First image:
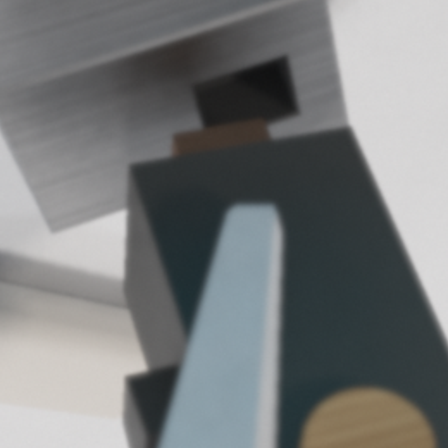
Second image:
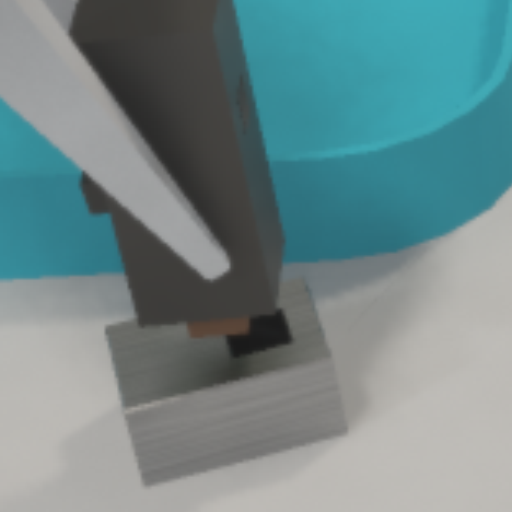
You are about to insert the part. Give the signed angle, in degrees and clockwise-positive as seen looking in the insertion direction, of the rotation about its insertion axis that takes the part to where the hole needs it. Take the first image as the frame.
-14.5°
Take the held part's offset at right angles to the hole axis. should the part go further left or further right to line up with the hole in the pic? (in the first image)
further right
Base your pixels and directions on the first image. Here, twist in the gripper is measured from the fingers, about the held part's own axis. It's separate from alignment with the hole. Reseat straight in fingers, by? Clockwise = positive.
-14.3°
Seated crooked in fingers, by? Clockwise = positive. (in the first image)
+14.3°
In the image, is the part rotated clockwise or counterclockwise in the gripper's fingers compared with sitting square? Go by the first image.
clockwise
